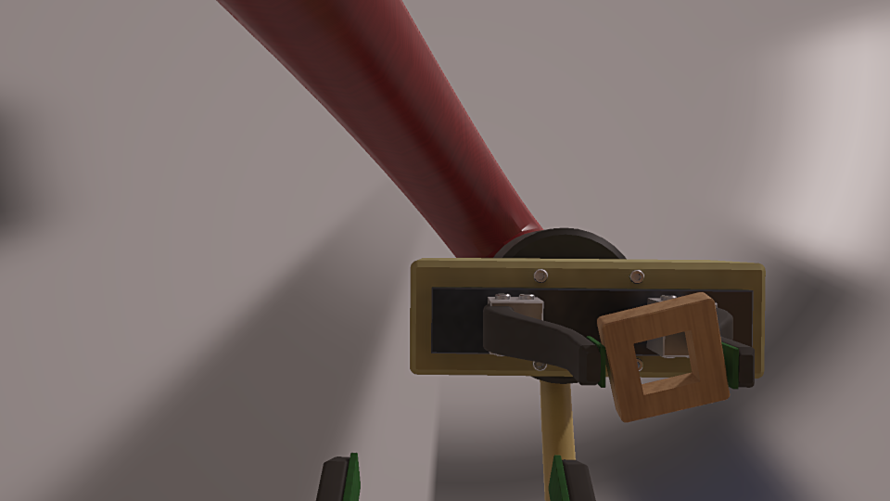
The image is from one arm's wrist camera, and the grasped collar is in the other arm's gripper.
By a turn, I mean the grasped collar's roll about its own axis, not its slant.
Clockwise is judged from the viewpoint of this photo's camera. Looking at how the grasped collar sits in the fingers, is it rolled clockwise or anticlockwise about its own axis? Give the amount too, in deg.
anticlockwise, 15.0°
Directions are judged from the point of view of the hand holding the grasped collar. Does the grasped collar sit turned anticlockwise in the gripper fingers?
no
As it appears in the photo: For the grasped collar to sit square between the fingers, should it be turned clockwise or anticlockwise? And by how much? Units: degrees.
clockwise, 15.0°
